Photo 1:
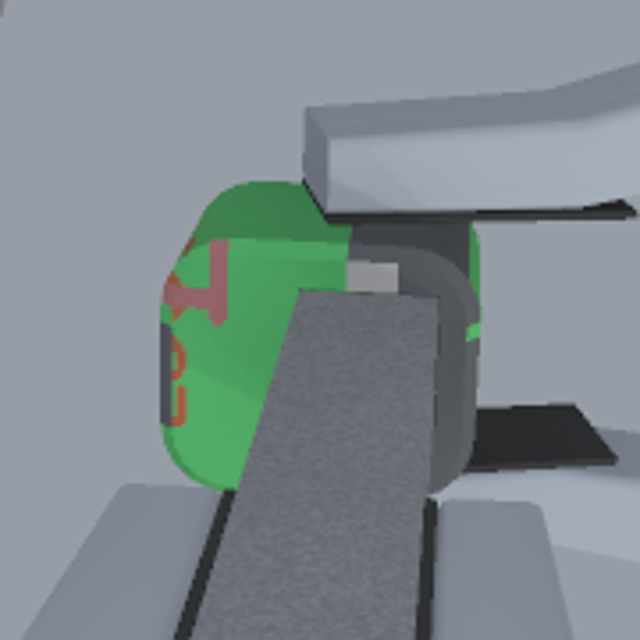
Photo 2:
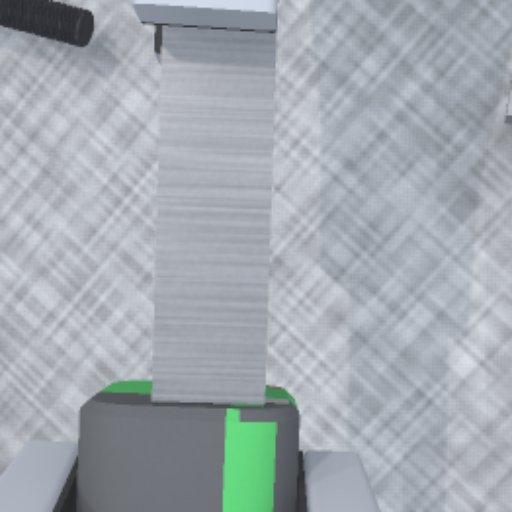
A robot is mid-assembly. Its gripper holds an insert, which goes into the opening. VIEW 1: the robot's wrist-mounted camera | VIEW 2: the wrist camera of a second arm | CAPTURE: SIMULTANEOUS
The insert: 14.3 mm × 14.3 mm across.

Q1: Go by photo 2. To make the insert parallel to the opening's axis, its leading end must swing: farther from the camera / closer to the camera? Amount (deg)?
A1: 0.2° farther
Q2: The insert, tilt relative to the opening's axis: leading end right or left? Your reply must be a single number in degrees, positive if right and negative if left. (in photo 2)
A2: 0.4
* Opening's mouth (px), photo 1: (367, 358)
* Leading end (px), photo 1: (366, 359)
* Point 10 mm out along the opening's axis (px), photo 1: (361, 394)
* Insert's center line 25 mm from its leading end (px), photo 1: (349, 459)
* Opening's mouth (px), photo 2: (210, 398)
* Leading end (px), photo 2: (211, 396)
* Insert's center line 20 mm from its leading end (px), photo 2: (215, 247)
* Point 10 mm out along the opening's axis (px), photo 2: (213, 323)
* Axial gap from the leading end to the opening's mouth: 0 mm
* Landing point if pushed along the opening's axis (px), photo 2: (211, 398)
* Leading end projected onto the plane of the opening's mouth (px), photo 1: (367, 358)
